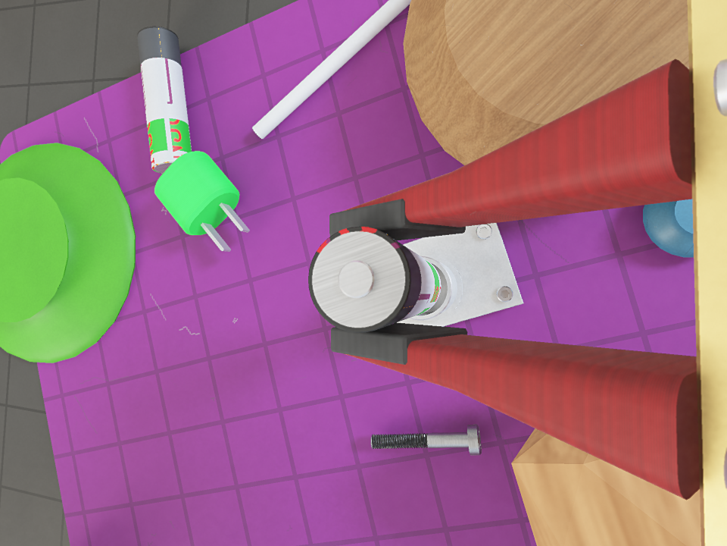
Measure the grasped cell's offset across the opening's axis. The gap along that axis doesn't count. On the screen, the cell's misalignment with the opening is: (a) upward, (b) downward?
(a) upward
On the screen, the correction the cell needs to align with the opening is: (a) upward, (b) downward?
(b) downward
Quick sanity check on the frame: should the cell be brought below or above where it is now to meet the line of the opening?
Below
